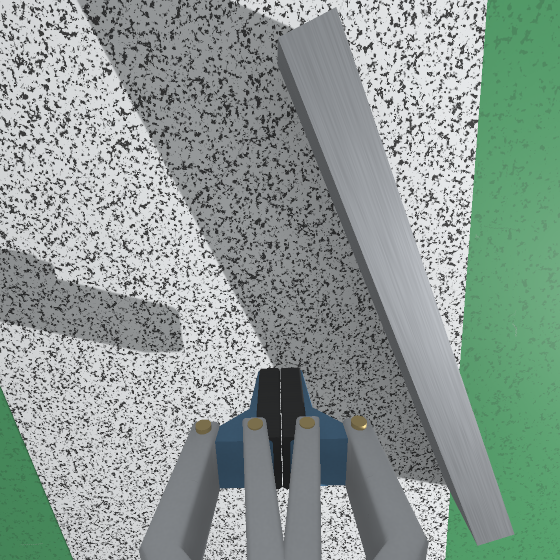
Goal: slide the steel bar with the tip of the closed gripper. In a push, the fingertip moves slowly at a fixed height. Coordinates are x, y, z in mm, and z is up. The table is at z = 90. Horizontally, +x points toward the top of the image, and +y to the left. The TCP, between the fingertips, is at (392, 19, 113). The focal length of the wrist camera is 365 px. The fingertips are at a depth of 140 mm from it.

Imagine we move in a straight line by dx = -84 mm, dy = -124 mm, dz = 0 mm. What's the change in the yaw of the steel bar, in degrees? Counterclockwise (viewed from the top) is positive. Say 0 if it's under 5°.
13

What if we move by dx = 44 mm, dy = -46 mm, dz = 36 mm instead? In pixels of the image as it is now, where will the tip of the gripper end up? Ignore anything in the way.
(465, 329)
